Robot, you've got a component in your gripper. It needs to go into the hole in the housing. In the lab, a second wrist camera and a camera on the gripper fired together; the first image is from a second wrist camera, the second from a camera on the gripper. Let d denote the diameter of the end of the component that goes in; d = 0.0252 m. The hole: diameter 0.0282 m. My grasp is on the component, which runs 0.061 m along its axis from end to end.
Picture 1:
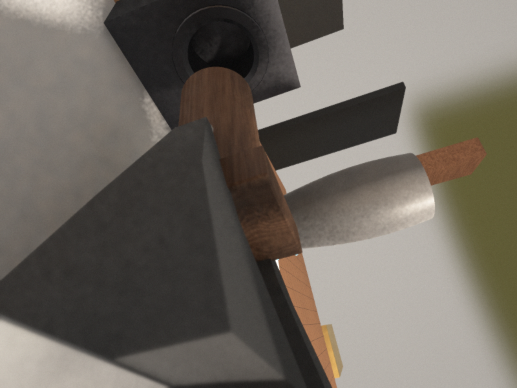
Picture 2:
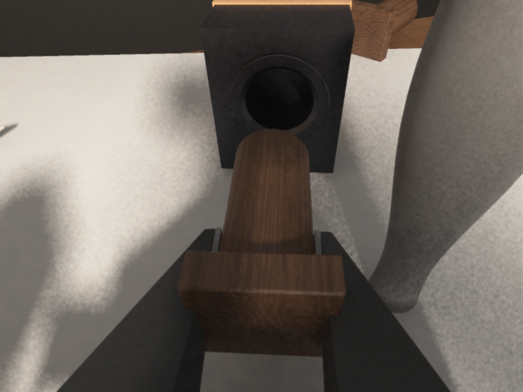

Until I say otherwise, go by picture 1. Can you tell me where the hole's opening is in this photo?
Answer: [221, 58]

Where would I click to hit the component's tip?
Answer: [217, 98]

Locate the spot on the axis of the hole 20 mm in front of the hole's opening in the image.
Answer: [222, 81]

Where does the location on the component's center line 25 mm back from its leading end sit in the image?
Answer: [218, 142]

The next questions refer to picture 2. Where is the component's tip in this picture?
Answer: [272, 156]

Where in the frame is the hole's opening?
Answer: [278, 104]

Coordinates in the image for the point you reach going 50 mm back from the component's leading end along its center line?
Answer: [265, 284]

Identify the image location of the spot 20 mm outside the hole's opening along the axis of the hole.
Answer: [275, 133]

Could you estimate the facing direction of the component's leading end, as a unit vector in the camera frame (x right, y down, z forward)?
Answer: [0.06, -0.72, 0.69]

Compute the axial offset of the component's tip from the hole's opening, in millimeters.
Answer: 31.1 mm

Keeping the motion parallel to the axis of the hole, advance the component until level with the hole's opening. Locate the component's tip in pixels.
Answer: [278, 109]

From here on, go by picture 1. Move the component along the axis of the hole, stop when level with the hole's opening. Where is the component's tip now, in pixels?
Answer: [216, 60]

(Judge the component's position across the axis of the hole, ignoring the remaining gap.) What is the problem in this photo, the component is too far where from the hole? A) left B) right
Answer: A

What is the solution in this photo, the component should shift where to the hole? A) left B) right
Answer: B

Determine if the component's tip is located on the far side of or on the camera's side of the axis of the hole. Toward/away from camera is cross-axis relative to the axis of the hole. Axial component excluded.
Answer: far side

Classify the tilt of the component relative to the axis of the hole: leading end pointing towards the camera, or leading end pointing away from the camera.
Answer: towards

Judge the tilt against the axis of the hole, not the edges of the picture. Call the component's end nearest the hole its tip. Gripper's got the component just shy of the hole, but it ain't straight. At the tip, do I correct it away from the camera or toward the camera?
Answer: Away
